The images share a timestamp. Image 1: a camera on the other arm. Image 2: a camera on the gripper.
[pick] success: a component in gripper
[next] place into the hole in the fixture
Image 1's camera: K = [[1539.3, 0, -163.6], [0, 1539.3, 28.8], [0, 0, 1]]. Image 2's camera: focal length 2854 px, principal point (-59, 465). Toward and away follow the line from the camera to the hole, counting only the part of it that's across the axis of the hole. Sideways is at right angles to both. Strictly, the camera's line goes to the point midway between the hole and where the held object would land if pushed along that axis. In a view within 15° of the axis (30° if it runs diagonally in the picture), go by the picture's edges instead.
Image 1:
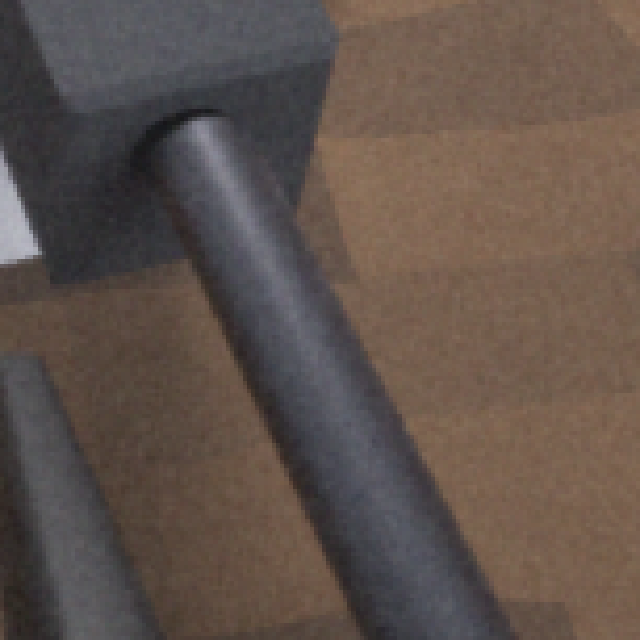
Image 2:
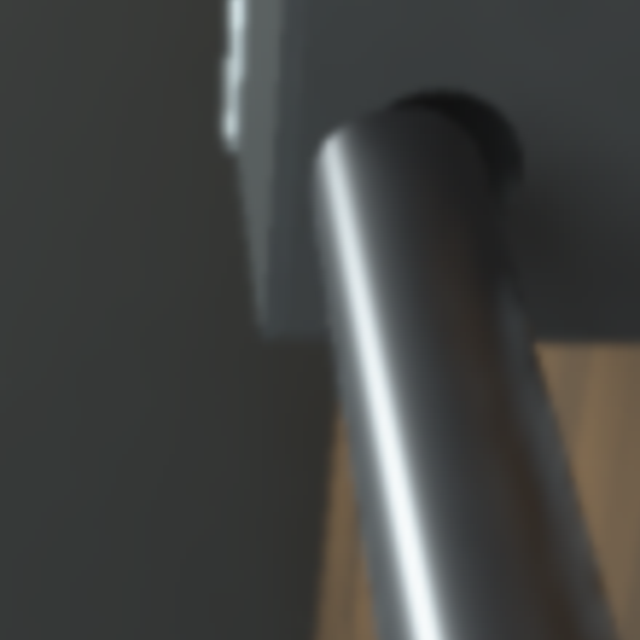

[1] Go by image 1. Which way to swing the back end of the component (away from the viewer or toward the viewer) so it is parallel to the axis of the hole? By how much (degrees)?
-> Away, 1 deg
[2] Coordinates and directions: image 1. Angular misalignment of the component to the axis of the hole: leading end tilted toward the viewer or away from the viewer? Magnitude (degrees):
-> Away, 1 deg
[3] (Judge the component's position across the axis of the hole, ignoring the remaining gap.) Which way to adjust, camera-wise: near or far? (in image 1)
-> Far.
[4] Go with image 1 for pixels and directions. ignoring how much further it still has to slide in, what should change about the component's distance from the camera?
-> make it farther
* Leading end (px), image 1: (199, 153)
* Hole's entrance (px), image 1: (181, 144)
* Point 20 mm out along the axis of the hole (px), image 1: (244, 273)
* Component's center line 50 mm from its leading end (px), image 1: (384, 528)
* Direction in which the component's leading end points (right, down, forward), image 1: [-0.21, -0.70, 0.68]
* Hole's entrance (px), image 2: (435, 170)
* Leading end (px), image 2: (398, 187)
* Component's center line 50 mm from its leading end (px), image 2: (469, 515)
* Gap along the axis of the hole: 4 mm
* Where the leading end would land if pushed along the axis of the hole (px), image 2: (393, 165)
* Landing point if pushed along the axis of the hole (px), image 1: (186, 127)
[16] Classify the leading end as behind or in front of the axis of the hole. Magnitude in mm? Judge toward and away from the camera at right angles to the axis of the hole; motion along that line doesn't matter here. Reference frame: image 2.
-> In front, 1 mm
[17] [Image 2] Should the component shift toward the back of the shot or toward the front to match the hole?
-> Toward the back
